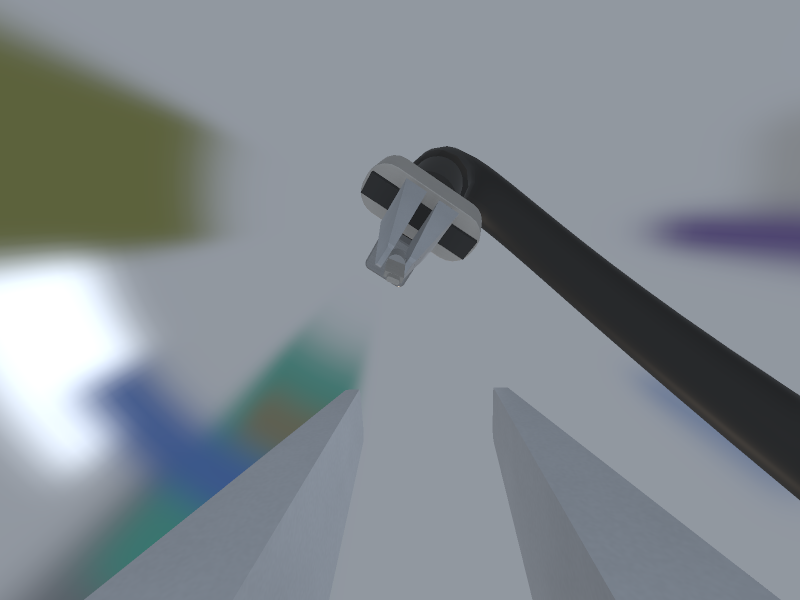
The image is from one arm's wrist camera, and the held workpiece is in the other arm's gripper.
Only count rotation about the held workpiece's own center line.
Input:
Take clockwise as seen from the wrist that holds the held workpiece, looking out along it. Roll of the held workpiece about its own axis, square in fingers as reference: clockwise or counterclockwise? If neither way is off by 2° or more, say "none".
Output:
clockwise
